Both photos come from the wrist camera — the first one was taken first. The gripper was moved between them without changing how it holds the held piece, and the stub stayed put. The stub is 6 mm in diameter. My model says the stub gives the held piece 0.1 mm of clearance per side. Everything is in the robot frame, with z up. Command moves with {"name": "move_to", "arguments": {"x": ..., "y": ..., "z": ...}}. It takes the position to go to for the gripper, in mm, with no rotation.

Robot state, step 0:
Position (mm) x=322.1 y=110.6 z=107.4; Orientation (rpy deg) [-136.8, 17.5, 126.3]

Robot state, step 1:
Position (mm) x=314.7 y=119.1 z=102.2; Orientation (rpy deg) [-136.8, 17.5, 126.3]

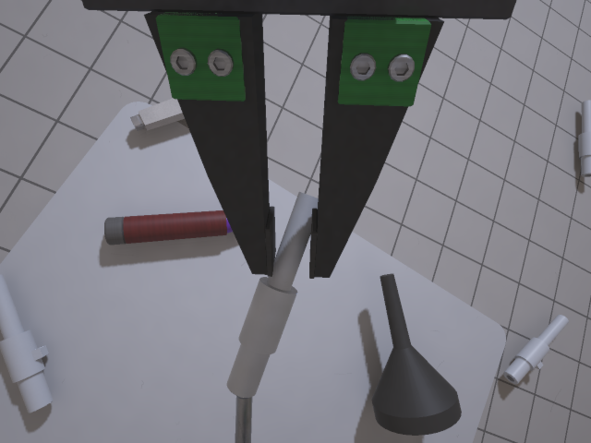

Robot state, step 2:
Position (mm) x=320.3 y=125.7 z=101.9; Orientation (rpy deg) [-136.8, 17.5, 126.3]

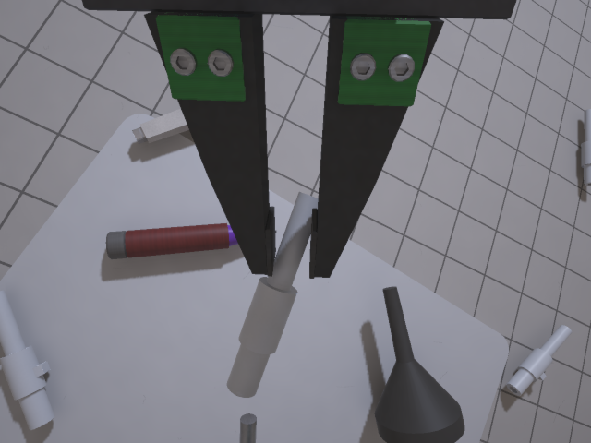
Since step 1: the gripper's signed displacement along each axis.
x=5.6 y=6.6 z=-0.3
